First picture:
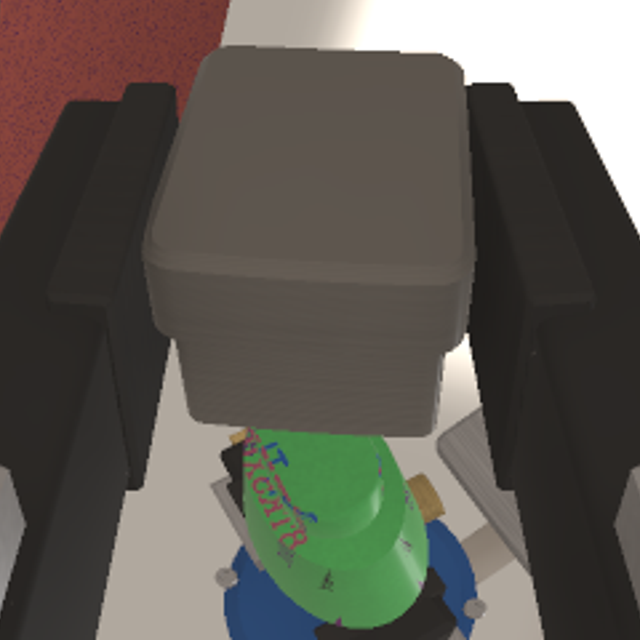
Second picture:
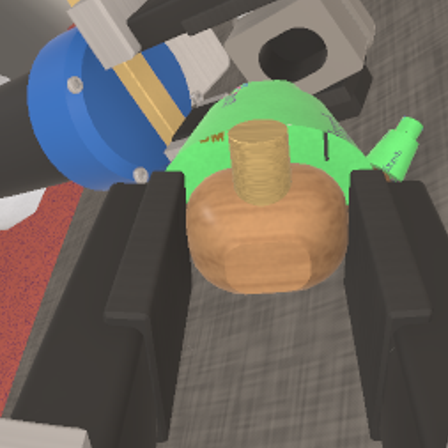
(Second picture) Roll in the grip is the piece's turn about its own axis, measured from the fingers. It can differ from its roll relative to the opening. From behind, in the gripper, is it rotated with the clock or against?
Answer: against

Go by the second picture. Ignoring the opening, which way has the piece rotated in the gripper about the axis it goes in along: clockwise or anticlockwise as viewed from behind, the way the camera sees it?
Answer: anticlockwise

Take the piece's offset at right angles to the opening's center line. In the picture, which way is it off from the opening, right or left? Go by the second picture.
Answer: left

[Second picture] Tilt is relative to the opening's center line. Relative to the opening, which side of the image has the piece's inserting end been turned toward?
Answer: Left

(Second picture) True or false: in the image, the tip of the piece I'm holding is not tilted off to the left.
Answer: False

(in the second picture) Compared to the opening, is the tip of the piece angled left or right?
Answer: Left.

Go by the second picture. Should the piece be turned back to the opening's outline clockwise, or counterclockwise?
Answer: counterclockwise

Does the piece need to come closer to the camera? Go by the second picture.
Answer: Yes.

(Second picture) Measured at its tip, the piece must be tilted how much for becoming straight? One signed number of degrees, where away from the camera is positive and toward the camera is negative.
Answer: -14°

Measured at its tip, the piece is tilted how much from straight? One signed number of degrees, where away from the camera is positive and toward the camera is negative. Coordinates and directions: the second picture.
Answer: +14°

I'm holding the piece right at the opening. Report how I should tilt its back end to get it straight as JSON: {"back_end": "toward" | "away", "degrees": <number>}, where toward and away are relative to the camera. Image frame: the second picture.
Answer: {"back_end": "away", "degrees": 14}
